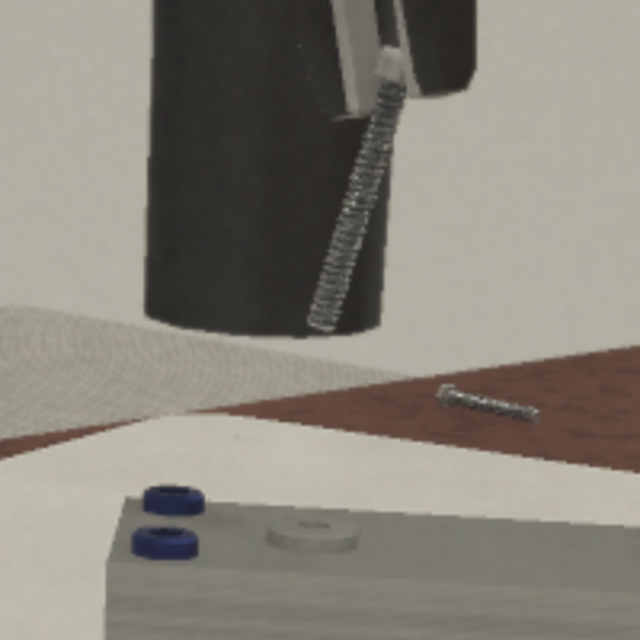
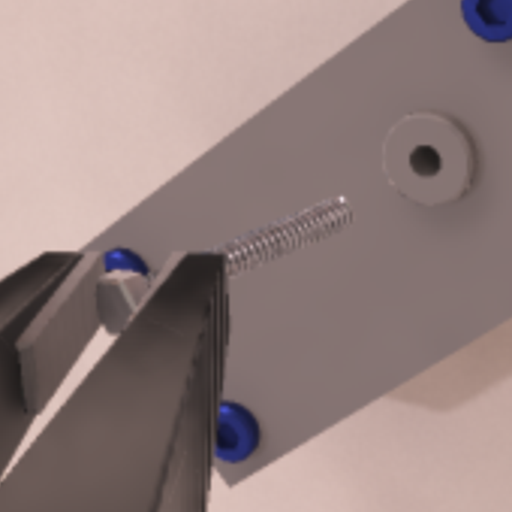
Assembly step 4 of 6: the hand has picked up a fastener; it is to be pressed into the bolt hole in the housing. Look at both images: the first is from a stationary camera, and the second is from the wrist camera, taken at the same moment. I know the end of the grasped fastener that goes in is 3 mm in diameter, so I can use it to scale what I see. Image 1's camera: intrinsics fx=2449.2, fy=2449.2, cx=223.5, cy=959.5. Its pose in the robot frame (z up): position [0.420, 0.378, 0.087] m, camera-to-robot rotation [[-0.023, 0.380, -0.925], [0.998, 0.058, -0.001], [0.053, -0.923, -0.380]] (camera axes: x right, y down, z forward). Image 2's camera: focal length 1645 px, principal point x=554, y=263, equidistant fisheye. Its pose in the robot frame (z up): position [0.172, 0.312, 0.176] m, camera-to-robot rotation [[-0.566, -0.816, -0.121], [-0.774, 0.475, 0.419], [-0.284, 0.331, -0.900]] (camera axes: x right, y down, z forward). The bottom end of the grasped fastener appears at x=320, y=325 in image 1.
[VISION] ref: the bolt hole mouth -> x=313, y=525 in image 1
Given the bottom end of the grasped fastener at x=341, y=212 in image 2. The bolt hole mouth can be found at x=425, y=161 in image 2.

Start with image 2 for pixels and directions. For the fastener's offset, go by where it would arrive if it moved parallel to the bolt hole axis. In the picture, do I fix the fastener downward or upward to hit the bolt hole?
Fix it downward in the picture.
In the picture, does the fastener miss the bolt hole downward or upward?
It misses upward in the picture.
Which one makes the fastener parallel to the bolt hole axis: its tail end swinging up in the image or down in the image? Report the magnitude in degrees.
0 deg
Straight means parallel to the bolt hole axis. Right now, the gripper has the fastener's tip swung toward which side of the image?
Right
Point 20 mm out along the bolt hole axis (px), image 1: x=327, y=327
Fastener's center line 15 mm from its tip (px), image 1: x=366, y=179
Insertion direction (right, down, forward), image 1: [-0.05, 0.92, 0.38]
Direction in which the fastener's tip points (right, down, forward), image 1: [-0.27, 0.81, 0.52]
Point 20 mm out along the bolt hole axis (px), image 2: x=344, y=225
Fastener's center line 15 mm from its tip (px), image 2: x=222, y=262
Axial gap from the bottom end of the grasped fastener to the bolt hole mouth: 20.3 mm
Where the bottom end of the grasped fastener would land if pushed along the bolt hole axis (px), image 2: x=425, y=148
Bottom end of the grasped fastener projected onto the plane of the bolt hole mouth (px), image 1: x=306, y=526
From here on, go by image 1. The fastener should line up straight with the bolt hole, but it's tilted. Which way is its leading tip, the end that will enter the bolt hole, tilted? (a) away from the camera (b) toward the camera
a
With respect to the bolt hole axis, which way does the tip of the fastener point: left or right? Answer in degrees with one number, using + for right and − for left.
-13
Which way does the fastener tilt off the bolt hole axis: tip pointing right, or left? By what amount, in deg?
13 deg left
